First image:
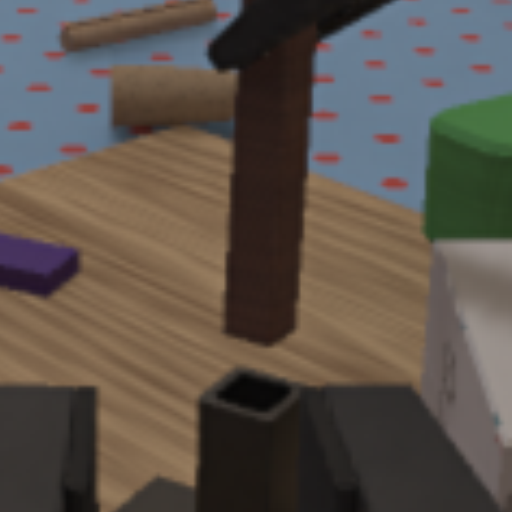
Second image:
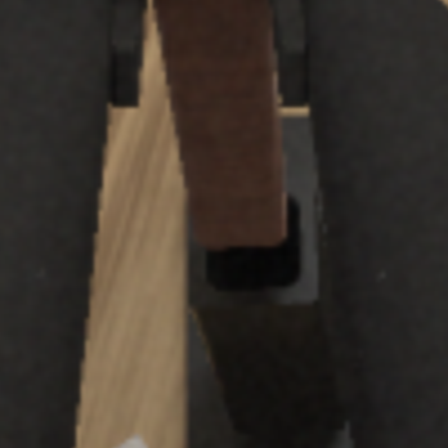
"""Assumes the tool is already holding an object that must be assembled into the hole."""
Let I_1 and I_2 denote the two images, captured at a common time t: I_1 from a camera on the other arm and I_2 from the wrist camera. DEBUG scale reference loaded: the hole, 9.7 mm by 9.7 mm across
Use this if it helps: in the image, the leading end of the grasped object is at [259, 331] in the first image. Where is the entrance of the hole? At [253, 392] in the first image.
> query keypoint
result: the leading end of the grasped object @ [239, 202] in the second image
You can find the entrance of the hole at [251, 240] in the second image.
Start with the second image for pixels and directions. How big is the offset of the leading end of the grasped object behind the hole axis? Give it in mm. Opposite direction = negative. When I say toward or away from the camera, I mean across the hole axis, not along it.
-1
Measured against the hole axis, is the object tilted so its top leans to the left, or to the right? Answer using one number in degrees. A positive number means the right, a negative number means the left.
3
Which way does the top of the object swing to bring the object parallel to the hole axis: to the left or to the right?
Left
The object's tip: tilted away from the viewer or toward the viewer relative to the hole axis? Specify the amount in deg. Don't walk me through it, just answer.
Away, 1°
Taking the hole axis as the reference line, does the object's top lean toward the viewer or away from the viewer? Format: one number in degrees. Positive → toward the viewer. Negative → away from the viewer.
1
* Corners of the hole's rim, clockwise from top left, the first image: [211, 397], [242, 372], [295, 387], [265, 413]
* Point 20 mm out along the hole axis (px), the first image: [257, 276]
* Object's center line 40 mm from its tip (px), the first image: [275, 79]
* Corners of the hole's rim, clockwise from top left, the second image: [204, 197], [296, 193], [300, 285], [205, 289]
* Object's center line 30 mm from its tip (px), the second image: [220, 58]
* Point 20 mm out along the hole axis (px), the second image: [228, 156]
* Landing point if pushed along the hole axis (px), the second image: [251, 246]
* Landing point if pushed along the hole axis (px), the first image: [257, 393]
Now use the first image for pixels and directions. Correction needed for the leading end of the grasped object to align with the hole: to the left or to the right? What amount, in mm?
Left, 1 mm
